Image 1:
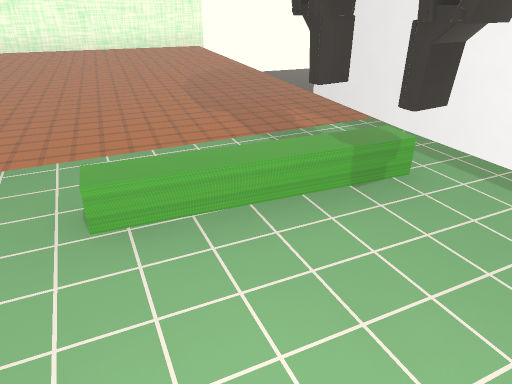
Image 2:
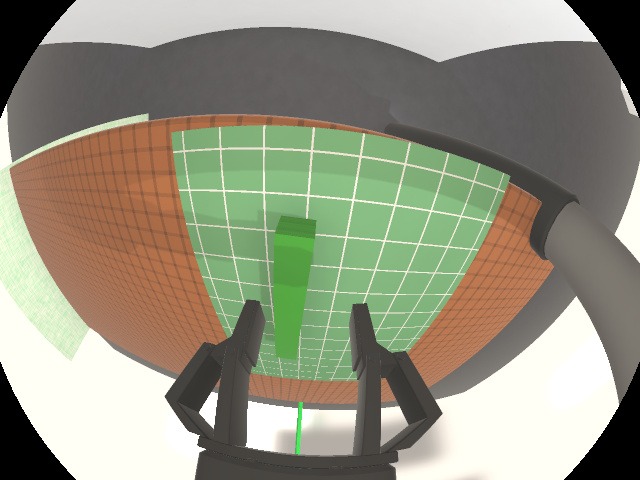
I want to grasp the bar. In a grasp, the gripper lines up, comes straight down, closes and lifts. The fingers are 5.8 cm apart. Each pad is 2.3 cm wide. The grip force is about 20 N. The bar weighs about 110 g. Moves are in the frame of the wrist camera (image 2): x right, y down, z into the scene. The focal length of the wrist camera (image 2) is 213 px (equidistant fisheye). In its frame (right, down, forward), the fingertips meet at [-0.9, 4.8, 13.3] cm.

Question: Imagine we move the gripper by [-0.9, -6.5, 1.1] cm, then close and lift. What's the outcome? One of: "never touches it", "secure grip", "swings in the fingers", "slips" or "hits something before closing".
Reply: secure grip

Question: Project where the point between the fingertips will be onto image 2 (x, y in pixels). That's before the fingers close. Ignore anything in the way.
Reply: [293, 215]

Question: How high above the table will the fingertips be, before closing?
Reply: 0.9 cm

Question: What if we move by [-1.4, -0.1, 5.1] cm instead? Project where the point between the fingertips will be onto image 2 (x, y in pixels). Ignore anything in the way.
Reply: [294, 293]

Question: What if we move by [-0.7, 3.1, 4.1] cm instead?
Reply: [302, 330]
